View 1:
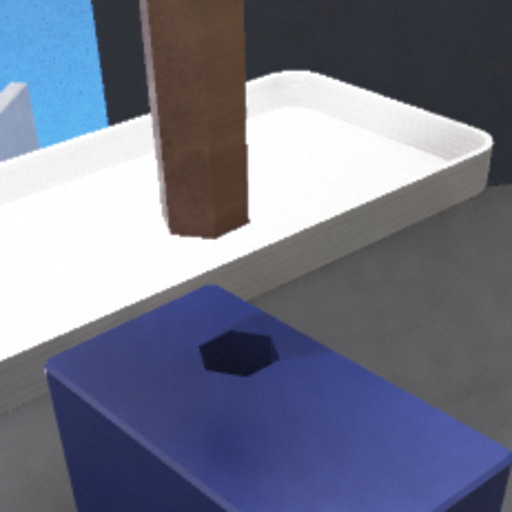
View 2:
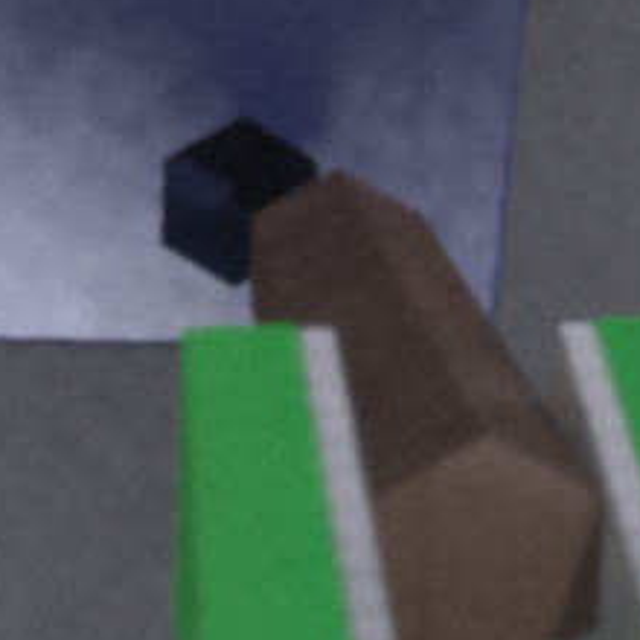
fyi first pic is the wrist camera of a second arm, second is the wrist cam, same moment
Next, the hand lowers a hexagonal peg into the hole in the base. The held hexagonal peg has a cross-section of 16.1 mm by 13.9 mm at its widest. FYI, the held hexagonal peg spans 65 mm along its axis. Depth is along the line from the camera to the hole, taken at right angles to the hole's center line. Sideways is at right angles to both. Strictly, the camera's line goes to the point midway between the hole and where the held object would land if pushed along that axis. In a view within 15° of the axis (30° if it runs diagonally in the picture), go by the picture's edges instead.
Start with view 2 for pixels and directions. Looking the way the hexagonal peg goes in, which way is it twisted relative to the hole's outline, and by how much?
Counterclockwise, 3°

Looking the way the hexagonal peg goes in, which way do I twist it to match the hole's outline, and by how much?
Clockwise, 3°

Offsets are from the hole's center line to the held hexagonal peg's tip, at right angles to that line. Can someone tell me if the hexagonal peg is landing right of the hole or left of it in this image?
It's landing right of it.
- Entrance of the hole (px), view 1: (238, 352)
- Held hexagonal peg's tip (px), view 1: (205, 219)
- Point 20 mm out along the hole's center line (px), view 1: (234, 255)
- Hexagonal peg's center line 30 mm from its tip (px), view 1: (192, 25)
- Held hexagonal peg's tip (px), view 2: (335, 262)
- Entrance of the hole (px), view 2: (238, 203)
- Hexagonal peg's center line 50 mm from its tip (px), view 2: (438, 476)
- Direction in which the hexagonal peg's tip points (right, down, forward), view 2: [-0.02, -0.33, 0.94]
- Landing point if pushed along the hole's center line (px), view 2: (299, 187)
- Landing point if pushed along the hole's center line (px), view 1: (213, 344)

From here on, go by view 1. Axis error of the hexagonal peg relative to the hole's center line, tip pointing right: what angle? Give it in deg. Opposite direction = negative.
0
